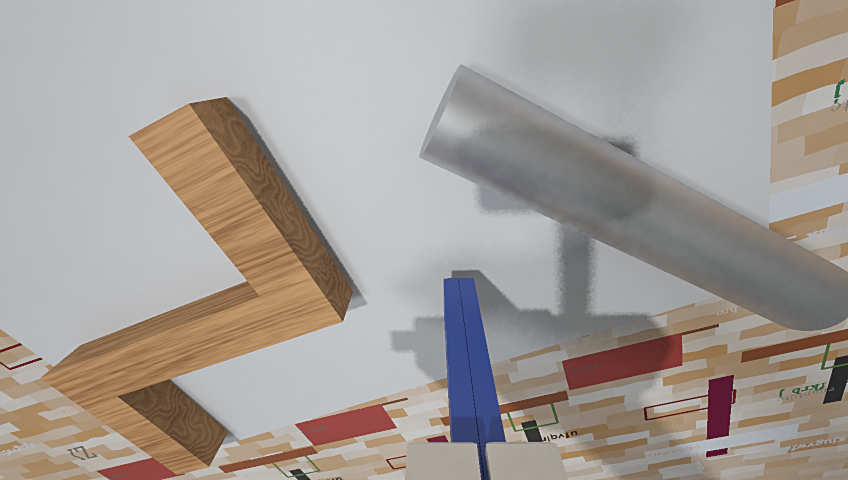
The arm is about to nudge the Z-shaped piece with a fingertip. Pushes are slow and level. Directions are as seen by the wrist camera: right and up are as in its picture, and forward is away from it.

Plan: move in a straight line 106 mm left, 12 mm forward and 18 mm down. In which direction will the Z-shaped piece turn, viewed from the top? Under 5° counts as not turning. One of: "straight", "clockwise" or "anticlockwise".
straight
